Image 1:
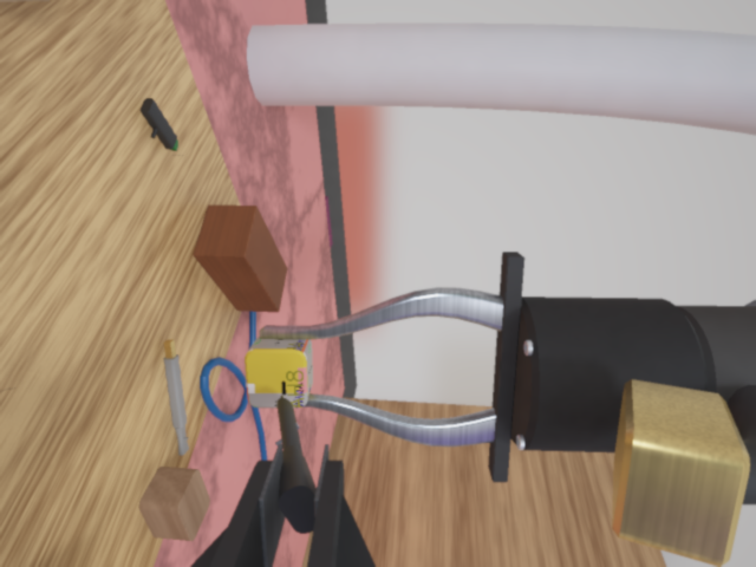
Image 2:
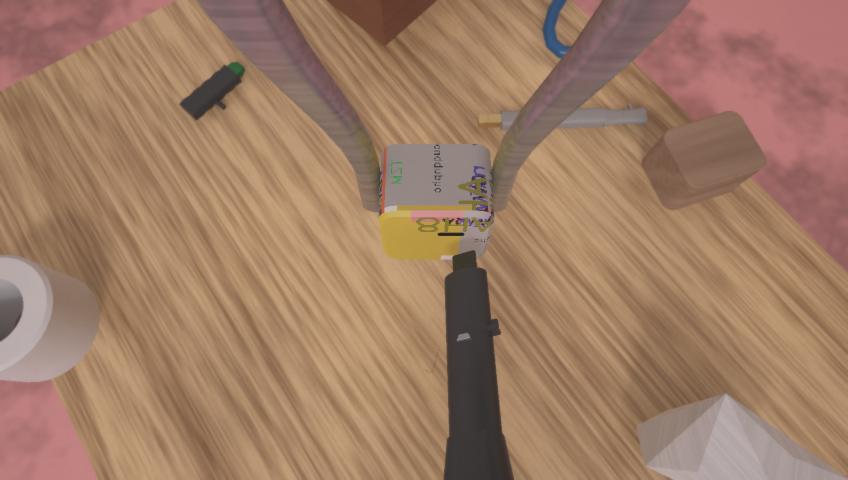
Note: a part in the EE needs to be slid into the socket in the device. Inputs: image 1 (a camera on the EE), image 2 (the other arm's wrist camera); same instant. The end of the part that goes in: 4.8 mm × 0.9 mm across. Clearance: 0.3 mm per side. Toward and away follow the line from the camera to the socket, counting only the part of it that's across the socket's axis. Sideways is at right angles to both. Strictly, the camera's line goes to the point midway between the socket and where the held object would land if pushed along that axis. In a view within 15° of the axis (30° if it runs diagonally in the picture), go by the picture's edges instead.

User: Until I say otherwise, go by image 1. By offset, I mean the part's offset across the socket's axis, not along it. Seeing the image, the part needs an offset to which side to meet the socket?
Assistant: The left
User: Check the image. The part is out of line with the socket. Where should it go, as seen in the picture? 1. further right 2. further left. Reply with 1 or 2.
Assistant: 2
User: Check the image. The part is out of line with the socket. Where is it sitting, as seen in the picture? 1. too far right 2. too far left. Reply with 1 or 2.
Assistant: 1
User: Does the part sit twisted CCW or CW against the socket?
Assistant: It sits twisted 25° CCW.
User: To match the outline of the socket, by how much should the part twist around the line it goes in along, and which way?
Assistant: Clockwise, 25°.
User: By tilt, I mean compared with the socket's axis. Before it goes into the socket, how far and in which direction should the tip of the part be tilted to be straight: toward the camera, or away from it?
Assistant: 6° toward the camera
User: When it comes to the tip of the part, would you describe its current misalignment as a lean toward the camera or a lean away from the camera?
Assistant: Away
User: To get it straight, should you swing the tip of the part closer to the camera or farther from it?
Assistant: closer
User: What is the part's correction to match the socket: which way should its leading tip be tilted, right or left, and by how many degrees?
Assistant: Right, 14 degrees
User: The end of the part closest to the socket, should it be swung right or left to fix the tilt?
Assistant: It should be swung right.
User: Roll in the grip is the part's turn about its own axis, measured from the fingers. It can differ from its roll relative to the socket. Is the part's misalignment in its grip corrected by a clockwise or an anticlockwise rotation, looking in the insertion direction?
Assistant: Clockwise
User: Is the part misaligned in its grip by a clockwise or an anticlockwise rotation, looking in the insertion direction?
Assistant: Anticlockwise
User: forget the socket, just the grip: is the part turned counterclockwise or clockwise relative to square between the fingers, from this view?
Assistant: counterclockwise
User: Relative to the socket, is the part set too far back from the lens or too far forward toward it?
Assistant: Too far back from the lens, 1.8 mm.
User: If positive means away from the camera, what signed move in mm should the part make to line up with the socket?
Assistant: -1.8 mm
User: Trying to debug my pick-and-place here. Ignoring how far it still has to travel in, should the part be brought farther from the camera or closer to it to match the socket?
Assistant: Closer
